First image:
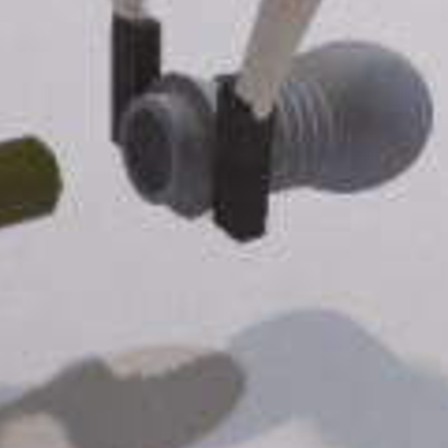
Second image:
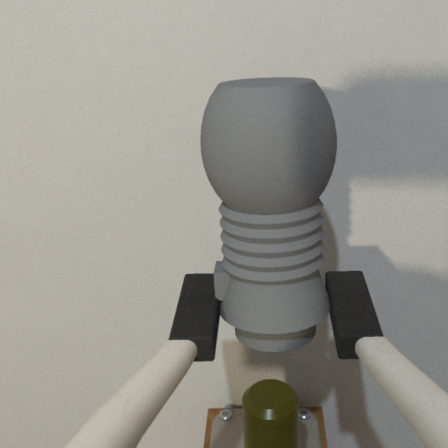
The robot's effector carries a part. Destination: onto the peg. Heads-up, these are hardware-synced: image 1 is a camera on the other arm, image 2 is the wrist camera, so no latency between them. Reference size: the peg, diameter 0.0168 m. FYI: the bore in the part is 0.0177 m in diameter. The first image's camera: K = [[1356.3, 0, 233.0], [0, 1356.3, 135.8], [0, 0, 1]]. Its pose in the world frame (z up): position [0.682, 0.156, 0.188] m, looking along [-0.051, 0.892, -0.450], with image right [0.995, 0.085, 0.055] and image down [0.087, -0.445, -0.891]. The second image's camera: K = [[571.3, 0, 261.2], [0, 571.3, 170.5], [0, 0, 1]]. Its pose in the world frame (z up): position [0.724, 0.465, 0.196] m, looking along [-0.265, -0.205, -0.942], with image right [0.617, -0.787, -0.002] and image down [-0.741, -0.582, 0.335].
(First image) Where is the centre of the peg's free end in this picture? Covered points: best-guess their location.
(47, 173)
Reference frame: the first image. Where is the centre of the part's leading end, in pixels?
(148, 151)
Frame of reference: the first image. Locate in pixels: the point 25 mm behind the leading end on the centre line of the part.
(244, 134)
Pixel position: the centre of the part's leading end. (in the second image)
(275, 330)
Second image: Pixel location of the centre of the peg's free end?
(270, 393)
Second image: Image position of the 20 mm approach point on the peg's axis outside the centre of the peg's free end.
(269, 336)
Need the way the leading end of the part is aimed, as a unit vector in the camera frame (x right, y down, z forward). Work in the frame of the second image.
[0.04, 0.97, 0.25]
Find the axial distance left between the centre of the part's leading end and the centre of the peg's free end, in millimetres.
22.2 mm
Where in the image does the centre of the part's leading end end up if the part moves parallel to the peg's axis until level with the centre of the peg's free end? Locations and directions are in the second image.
(276, 393)
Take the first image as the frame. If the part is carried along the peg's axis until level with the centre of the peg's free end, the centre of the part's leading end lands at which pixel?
(52, 176)
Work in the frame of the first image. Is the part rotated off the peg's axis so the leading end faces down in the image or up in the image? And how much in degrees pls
Up, 4°
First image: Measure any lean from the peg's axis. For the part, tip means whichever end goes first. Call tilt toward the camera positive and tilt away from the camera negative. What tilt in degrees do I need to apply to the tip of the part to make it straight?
-4°
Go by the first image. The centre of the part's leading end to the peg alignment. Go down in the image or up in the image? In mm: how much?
Up, 0.8 mm
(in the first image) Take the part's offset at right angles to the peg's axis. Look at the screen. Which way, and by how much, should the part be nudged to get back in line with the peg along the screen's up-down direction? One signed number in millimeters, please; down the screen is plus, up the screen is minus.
-0.8 mm
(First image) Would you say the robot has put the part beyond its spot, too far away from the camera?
No
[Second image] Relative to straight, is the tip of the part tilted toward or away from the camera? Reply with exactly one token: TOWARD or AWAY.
TOWARD
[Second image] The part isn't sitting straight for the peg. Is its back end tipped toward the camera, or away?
Away
